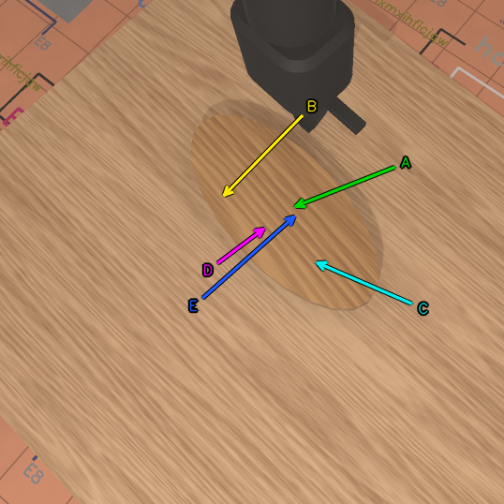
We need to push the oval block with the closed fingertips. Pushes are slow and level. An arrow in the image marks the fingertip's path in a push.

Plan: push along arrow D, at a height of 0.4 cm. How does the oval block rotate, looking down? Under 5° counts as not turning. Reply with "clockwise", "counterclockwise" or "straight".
straight
